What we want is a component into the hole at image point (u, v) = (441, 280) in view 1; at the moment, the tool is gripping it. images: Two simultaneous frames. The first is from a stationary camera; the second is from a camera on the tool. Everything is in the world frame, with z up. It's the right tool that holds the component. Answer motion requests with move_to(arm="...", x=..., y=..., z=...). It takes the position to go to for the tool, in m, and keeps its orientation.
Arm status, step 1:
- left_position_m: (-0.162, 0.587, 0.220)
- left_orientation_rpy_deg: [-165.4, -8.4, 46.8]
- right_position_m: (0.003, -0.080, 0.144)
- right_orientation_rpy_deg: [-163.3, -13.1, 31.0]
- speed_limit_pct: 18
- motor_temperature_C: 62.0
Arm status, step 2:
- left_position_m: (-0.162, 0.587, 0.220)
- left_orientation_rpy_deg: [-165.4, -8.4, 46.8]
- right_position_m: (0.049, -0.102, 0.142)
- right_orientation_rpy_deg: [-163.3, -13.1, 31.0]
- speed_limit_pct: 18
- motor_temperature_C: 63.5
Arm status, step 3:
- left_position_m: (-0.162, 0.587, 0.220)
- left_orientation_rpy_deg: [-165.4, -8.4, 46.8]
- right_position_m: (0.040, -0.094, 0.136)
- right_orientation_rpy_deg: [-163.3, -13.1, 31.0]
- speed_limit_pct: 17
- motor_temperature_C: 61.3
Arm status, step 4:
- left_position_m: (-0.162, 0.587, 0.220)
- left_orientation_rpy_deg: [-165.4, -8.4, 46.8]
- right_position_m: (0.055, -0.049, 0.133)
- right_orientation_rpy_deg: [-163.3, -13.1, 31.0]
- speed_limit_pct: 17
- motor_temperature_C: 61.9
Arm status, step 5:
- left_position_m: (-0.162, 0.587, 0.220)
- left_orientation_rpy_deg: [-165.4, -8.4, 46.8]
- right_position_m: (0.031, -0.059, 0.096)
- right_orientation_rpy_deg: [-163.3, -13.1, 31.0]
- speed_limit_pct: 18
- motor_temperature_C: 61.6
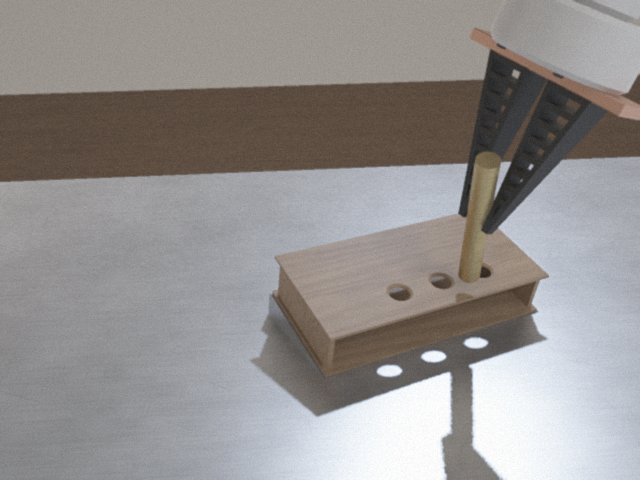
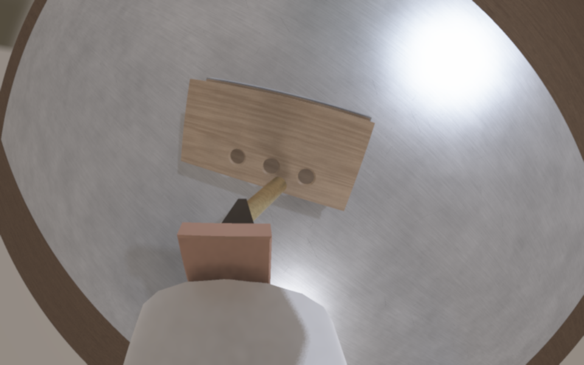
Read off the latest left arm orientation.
[-165.4, -8.4, 46.8]

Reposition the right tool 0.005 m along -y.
move_to(arm="right", x=0.031, y=-0.064, z=0.096)
